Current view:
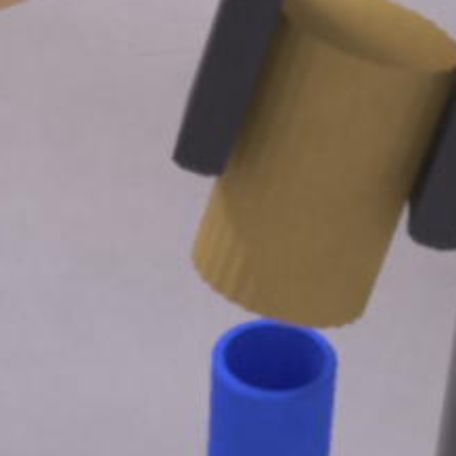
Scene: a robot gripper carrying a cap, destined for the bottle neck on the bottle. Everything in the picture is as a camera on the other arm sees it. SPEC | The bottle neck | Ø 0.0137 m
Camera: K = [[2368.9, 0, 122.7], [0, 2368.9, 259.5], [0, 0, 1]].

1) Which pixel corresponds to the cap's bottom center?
(278, 278)
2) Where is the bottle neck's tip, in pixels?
(274, 357)
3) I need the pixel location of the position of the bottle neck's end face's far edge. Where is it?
(276, 317)
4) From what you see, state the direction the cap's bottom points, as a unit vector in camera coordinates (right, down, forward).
[-0.28, 0.85, 0.45]
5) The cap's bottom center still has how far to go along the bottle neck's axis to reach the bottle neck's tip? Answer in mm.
12 mm
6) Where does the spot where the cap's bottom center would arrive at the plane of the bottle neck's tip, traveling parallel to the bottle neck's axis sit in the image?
(272, 368)
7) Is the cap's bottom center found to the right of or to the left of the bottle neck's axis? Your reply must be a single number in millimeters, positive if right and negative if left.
0
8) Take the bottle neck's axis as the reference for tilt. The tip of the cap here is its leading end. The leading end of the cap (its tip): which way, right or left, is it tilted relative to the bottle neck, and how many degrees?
Left, 14.6°
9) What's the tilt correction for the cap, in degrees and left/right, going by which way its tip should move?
14.6° right
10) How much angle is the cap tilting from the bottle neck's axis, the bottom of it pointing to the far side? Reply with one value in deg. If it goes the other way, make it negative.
-11.7
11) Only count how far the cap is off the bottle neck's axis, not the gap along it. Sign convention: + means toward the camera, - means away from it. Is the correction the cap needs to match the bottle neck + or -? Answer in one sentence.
The correction is -.
